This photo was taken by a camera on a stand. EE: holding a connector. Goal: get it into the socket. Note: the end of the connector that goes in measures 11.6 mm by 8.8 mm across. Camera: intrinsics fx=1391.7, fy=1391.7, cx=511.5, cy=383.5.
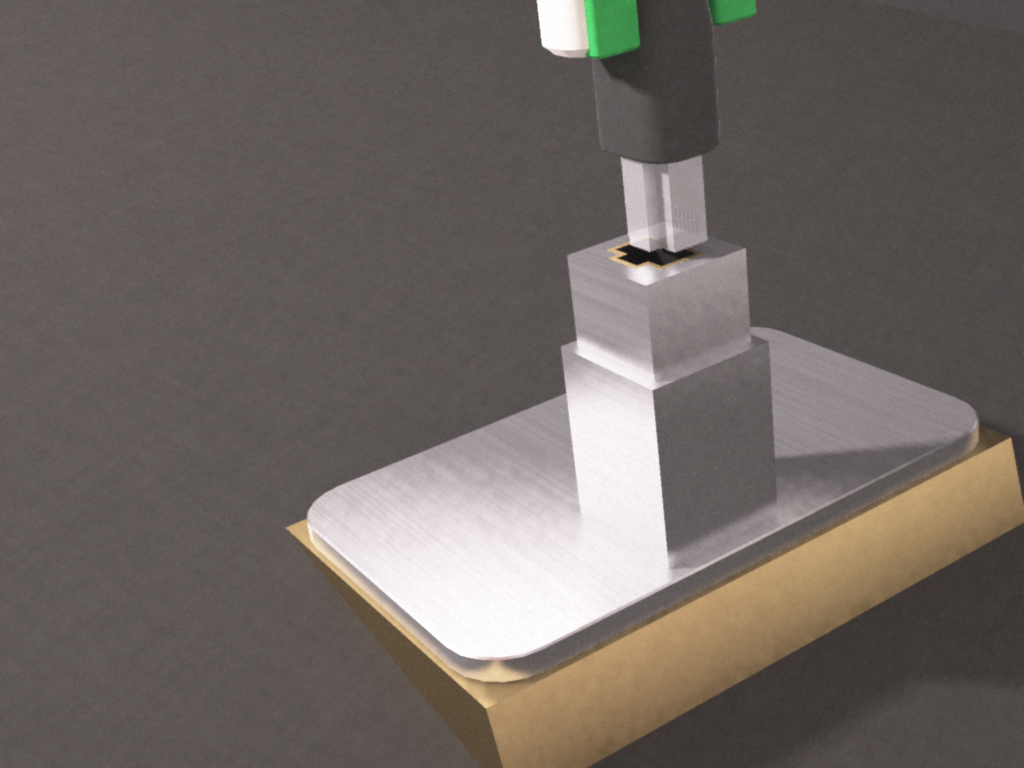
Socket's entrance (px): (655, 251)
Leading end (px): (667, 239)
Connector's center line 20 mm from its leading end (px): (657, 115)
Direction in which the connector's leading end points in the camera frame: [0.12, 0.90, 0.42]
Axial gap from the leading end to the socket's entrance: 0.13 cm
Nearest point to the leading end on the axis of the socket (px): (654, 243)
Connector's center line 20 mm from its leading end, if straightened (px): (657, 115)
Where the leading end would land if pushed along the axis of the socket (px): (668, 247)
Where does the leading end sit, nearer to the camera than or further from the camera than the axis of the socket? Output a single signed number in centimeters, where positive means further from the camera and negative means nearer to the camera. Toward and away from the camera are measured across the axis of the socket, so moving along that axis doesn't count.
0.14
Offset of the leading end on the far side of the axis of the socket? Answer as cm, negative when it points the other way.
0.14
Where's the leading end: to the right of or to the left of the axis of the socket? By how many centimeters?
0.21 cm right
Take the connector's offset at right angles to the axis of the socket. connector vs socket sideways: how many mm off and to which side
2.1 mm, right
